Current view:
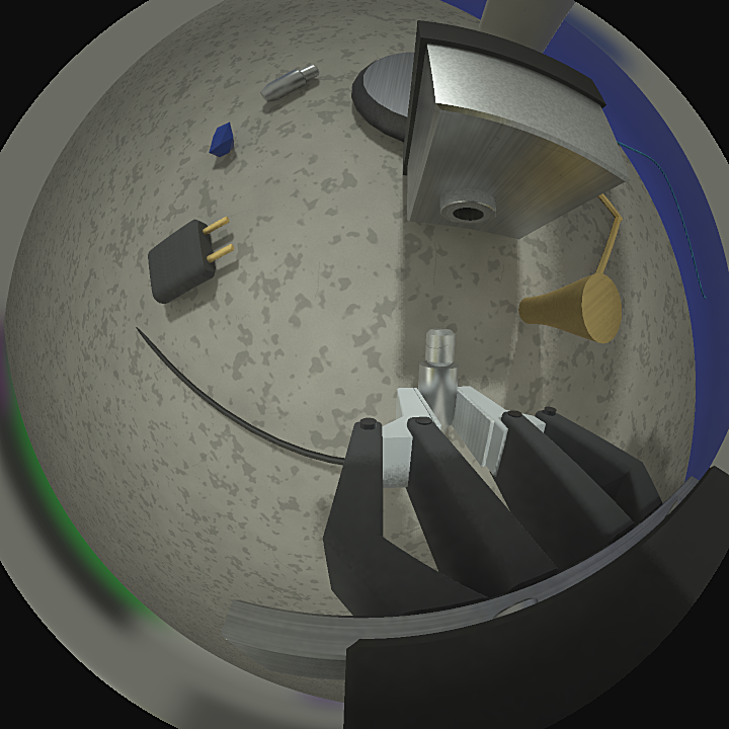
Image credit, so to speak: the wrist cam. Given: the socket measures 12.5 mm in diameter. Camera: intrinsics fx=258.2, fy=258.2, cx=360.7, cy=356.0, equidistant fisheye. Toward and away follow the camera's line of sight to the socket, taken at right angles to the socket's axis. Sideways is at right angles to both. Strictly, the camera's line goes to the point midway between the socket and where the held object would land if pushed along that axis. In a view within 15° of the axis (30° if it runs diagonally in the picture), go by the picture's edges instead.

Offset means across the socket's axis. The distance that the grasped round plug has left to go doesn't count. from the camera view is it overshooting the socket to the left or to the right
to the left

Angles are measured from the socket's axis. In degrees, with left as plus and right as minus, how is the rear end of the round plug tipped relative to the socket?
-2.4°

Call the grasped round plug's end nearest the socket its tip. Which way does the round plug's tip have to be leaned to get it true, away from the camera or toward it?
Away

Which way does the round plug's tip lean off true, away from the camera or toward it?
Toward

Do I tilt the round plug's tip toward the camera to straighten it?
No.

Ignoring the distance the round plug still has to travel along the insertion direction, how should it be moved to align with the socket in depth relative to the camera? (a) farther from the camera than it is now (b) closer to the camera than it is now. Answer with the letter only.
b
